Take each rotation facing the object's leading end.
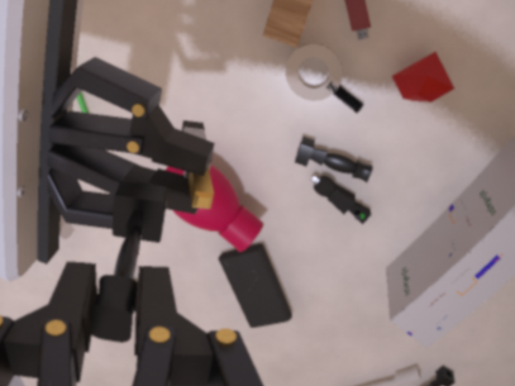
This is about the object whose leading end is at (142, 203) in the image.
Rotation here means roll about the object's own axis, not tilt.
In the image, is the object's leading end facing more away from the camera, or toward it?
away
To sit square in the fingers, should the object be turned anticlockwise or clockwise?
clockwise
